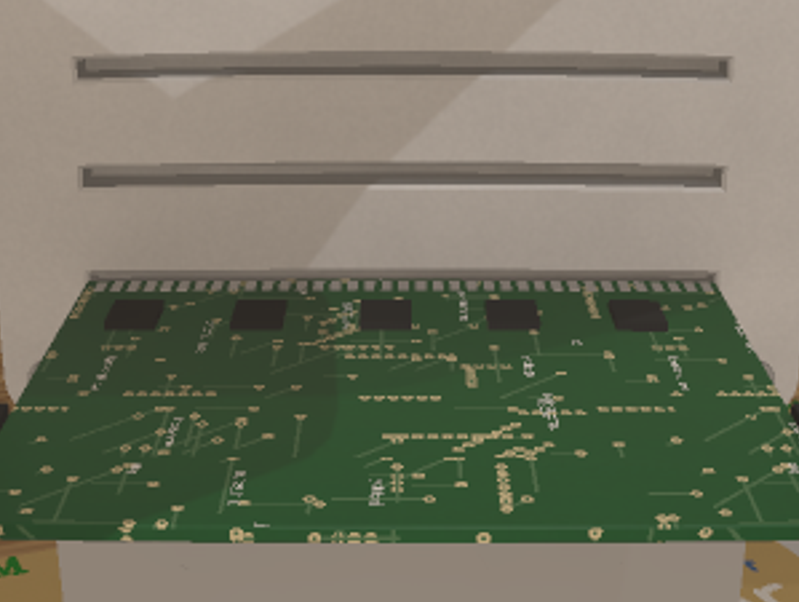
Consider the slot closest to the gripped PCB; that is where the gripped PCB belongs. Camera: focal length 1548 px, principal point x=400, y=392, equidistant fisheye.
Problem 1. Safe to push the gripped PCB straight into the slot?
Yes. It's lined up and straight, so slide it straight in.

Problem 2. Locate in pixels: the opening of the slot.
x=402, y=282

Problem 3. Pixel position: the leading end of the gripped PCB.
x=401, y=286

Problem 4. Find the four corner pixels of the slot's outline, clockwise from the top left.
x=95, y=274, x=708, y=275, x=707, y=293, x=97, y=293

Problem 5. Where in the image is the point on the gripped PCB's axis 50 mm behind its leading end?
x=400, y=466

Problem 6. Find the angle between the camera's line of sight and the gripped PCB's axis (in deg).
19°

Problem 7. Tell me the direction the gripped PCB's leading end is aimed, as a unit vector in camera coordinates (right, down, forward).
[0.00, -0.38, 0.92]

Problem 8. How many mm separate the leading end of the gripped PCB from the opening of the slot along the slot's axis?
1.3 mm

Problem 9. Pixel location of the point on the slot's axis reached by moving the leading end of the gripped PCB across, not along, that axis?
x=402, y=286

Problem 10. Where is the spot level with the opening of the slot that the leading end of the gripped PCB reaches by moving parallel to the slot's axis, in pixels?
x=401, y=282

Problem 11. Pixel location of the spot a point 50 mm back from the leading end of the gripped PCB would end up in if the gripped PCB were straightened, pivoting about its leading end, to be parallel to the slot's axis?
x=401, y=462
